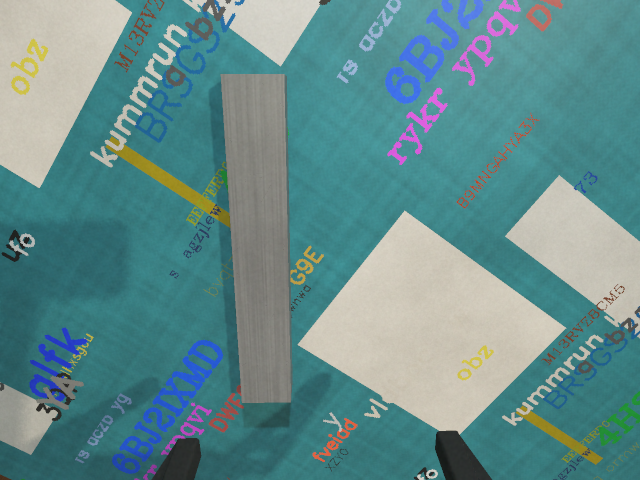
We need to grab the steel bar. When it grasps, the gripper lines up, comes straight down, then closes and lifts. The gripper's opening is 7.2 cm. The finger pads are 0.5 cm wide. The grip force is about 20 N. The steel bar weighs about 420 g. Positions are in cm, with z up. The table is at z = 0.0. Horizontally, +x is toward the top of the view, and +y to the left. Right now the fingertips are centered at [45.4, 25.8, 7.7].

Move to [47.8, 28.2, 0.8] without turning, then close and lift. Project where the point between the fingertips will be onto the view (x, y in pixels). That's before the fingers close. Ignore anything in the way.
[259, 280]

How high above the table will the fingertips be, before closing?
0.8 cm

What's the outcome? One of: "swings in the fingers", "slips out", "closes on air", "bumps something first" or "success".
success

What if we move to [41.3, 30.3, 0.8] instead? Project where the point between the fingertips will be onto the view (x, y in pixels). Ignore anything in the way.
[223, 404]
